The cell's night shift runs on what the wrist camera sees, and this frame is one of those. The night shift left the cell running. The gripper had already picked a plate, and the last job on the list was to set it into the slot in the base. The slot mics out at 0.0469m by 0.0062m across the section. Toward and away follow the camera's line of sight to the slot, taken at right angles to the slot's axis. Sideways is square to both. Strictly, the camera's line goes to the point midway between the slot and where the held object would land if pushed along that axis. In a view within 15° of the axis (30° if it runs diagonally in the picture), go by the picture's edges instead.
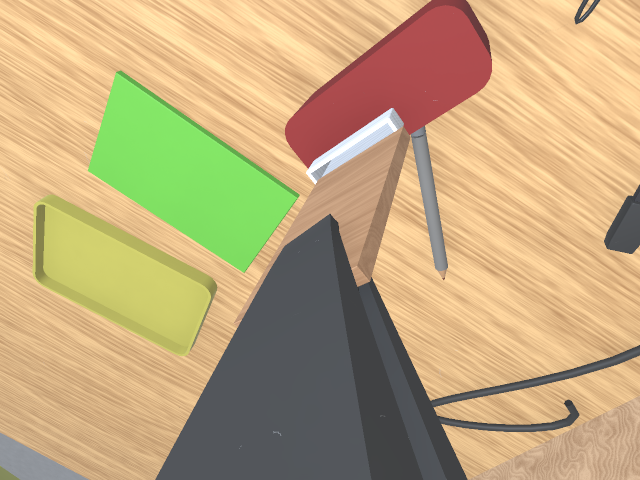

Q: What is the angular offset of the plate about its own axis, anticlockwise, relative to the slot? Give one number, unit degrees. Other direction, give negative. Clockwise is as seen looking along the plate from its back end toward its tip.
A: -1

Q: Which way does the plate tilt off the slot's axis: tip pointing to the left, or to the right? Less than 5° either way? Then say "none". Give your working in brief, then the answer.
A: Tip at (362, 159)
30 mm back along its center line: (347, 191)
If it were straight, that would be at (347, 191)
The difference has a component of 0.0 px to the right
At about 2.61 px/mm, that's 0.0 / 2.61 = 0.0 mm
Its back end leans asin(0.0 / 30) = 0° that way
Answer: none

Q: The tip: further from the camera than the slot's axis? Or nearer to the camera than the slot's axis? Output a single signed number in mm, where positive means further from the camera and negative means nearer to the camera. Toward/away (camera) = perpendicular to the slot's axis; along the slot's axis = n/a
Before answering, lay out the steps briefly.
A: Tip at (362, 159), slot at (350, 154)
Gap along the axis ≈ 16.1 mm
Pushed straight in, it lands at (368, 144)
Its miss has a component of 16.8 px nearer to the camera
Scale that way ≈ 1.96 px/mm
Offset = 16.8 / 1.96 = 8.6 mm
Answer: -8.6

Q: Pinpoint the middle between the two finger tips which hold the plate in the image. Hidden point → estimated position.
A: (321, 245)

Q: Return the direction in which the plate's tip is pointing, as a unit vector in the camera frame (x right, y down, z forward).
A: [0.26, -0.56, 0.79]

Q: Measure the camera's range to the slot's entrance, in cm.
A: 22.1 cm

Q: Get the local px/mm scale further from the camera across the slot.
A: 1.9

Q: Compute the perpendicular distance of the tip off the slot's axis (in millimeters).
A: 10.2 mm
